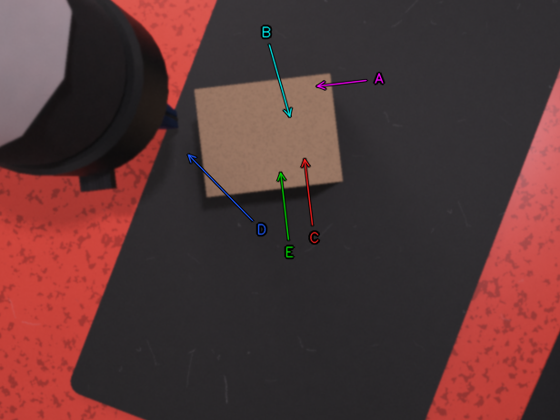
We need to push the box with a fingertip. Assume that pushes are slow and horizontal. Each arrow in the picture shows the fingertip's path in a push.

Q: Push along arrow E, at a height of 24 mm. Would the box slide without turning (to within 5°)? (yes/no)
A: yes
